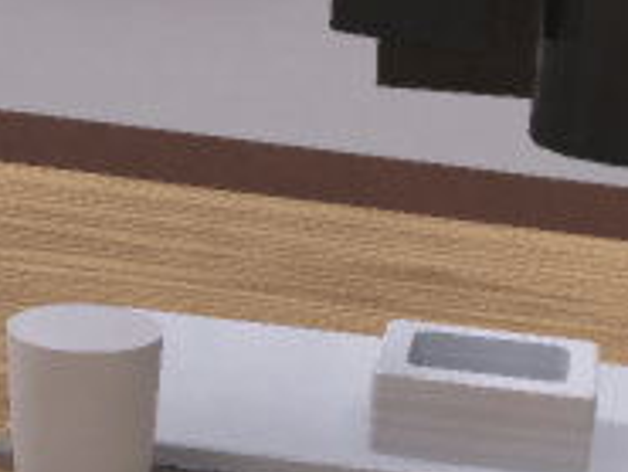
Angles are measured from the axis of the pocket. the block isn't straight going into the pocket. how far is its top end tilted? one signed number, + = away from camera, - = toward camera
-3°
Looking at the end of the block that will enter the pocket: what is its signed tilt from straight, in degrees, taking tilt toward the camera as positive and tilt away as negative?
-3°
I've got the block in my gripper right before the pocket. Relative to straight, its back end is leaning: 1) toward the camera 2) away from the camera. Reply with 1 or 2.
1
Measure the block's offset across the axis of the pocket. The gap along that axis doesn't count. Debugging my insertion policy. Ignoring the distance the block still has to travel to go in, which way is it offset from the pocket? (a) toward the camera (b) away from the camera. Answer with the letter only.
a
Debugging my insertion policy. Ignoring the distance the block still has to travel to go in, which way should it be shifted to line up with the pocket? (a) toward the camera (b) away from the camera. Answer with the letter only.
b
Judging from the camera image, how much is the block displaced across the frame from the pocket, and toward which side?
9.4 mm toward the left
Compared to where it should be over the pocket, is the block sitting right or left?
left
